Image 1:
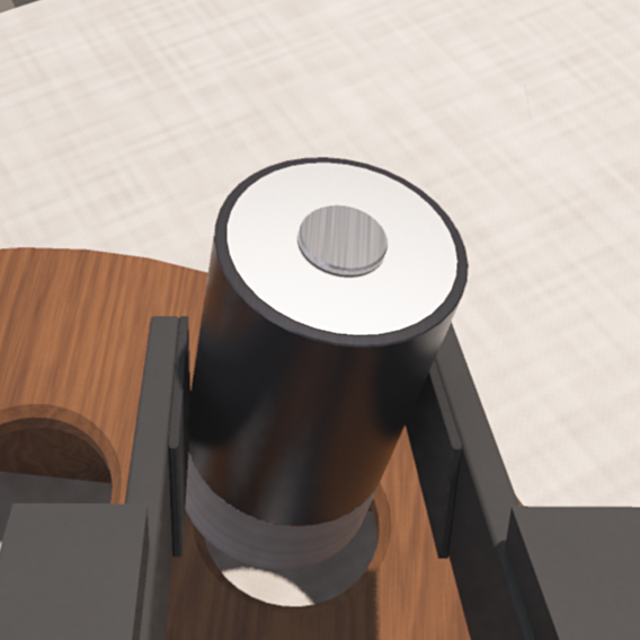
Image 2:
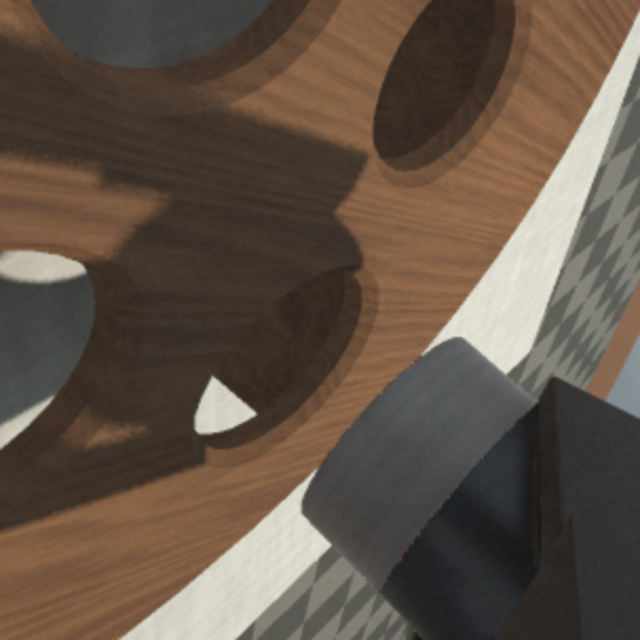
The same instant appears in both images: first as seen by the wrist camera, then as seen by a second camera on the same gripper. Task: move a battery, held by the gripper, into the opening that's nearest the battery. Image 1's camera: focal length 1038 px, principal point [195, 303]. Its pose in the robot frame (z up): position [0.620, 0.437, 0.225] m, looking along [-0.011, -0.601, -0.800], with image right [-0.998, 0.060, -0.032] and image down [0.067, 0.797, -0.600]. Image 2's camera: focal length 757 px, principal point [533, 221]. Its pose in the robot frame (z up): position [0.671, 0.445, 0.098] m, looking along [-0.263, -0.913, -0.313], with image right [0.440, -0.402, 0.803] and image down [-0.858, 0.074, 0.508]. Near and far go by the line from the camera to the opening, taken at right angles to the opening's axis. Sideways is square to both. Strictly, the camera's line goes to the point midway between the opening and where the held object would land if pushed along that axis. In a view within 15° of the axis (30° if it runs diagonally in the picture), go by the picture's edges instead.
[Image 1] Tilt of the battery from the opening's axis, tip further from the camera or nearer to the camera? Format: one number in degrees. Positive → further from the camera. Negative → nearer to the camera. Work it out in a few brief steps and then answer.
Tip at [273, 481]
50 mm back along its center line: [326, 297]
If it were straight, that would be at [283, 310]
The difference has a component of 17.9 px further from the camera
At about 5.89 px/mm, that's 17.9 / 5.89 = 3.0 mm
Its tail end leans asin(3.0 / 50) = 3° that way, so its tip points nearer to the camera
Answer: -3
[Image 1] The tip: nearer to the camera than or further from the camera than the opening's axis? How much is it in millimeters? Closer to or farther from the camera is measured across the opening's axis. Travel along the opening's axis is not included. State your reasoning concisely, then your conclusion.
Image 1: tip at [273, 481], opening at [291, 515]
Image 2: tip at [387, 423], opening at [295, 366]
Let g be the gap along the axis, d the offset away from image 1's camera, and s the offset to the right in image 1
s ≈ -3.7 mm
In image 1 it looks 5.4 mm out along the axis: 0.43 g + 0.9 d + 0.02 s = 5.4
In image 2 it looks 15.5 mm out along the axis: 0.9 g + 0.39 d + 0.19 s = 15.5
Solving: g = 19.4 mm, d = -3.2 mm
Answer: 3.2 mm nearer
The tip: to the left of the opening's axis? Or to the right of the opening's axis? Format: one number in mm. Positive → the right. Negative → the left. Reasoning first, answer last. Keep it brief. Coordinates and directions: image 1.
Tip at [273, 481], opening at [291, 515]
Gap along the axis ≈ 19.4 mm
Pushed straight in, it lands at [270, 529]
Its miss has a component of 19.6 px to the left
Scale that way ≈ 5.31 px/mm
Offset = 19.6 / 5.31 = 3.7 mm
Answer: -3.7
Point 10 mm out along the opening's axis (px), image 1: [293, 491]
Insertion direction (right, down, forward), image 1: [0.03, 0.60, 0.80]
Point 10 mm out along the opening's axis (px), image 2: [341, 403]
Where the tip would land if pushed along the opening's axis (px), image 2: [294, 348]
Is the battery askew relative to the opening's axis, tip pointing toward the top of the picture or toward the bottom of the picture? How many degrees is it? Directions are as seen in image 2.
4° up
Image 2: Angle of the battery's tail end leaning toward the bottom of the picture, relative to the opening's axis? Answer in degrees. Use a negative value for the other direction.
4
